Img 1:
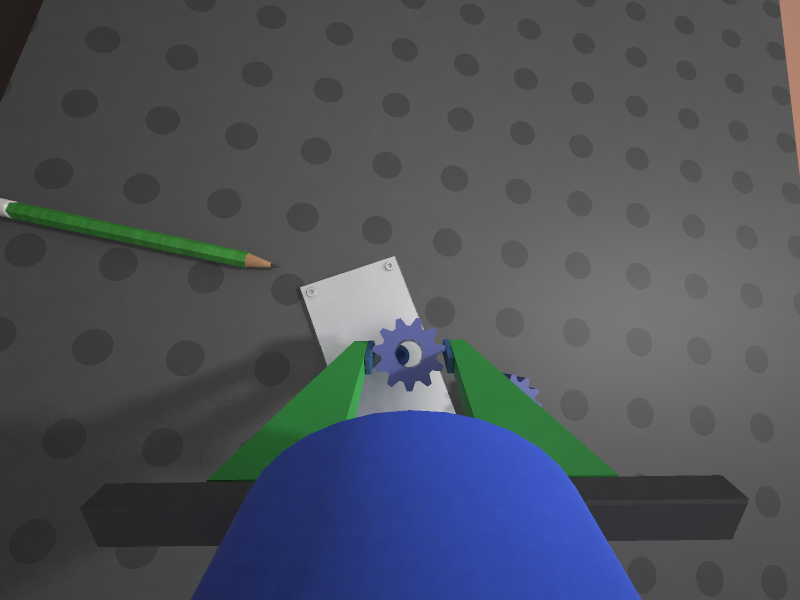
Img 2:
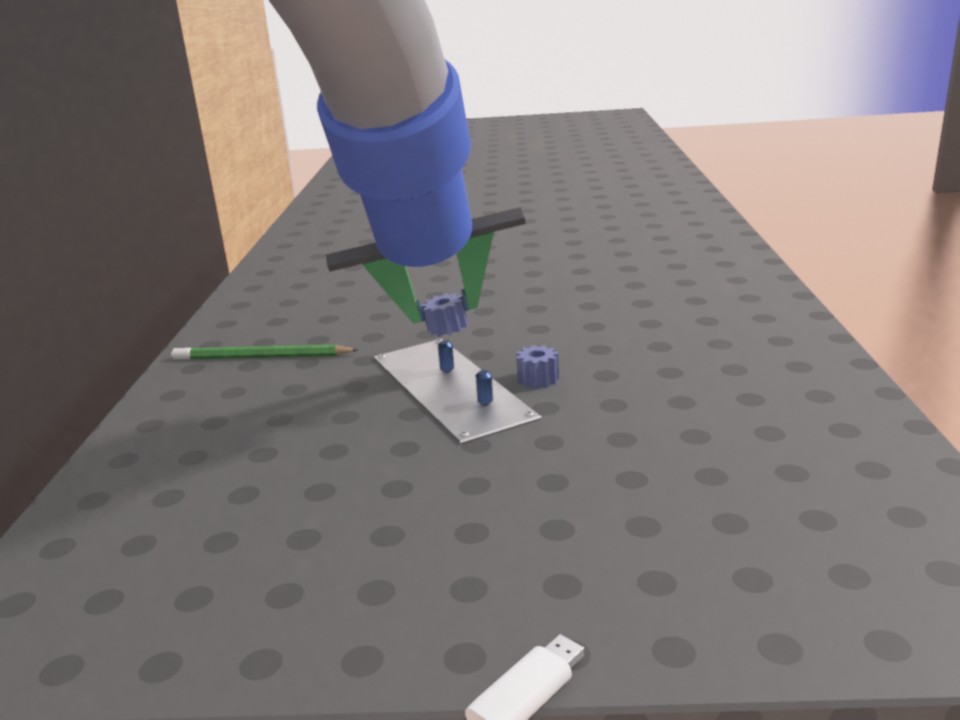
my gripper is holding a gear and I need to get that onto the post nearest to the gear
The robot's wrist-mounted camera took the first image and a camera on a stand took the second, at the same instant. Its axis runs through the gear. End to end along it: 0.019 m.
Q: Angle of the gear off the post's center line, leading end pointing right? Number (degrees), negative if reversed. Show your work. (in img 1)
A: Leading end at [408, 354]
10 mm back along its center line: [408, 353]
If it were straight, that would be at [412, 353]
The difference has a component of 3.6 px left
At about 2.42 px/mm, that's 3.6 / 2.42 = 1.5 mm
Its tail end leans asin(1.5 / 10) = 9° that way, so its leading end points right
Answer: 9

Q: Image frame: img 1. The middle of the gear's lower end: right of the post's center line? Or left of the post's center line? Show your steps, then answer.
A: Leading end at [408, 354], post at [399, 355]
Gap along the axis ≈ 9.8 mm
Pushed straight on, it lands at [405, 354]
Its miss has a component of 6.9 px right
Scale that way ≈ 2.12 px/mm
Offset = 6.9 / 2.12 = 3.3 mm
Answer: Right

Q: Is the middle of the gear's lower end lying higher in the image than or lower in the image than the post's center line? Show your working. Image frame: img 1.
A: Leading end at [408, 354], post at [399, 355]
Gap along the axis ≈ 9.8 mm
Pushed straight on, it lands at [405, 354]
Its miss has a component of 1.7 px up in the image
Scale that way ≈ 2.16 px/mm
Offset = 1.7 / 2.16 = 0.8 mm
Answer: Higher

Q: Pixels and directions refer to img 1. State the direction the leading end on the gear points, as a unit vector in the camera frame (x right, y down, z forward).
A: [0.01, 0.17, 0.99]

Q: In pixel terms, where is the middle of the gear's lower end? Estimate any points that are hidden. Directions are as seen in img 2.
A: [448, 327]

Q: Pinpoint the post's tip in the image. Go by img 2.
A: [444, 341]

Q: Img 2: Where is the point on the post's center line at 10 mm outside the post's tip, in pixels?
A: [443, 328]

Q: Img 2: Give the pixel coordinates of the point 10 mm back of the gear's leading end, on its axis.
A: [444, 314]

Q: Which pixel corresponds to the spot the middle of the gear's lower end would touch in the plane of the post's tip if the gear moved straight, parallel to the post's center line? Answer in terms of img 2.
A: [449, 340]
